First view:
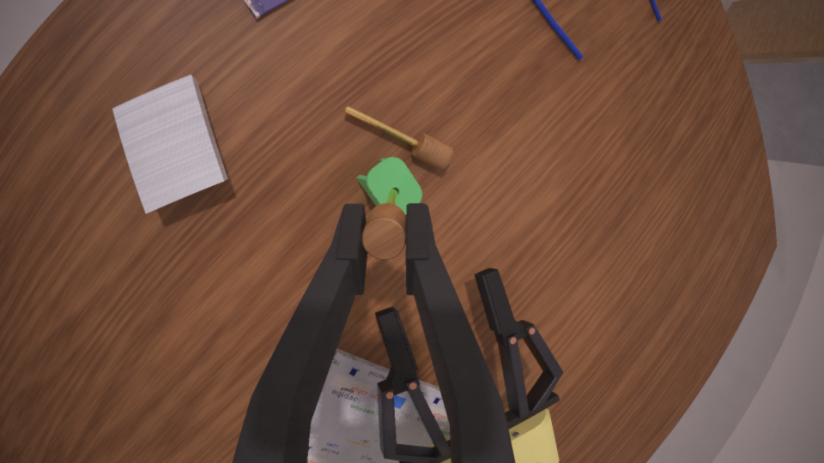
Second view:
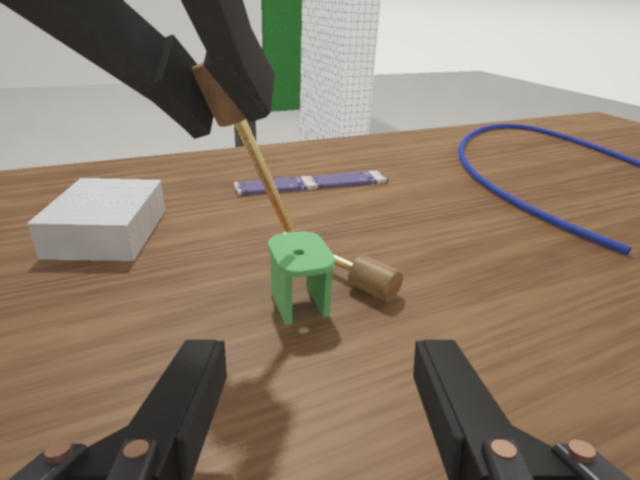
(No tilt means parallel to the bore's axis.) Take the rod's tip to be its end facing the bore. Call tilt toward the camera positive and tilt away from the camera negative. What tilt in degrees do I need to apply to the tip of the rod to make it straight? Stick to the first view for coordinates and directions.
+18°
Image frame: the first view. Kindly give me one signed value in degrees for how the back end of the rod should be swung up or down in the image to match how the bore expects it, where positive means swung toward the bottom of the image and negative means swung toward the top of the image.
-13°
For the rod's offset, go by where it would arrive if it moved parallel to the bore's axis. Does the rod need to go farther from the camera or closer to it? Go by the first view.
Farther from the camera, by 4 mm.
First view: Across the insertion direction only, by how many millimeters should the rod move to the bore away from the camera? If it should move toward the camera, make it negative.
+4 mm
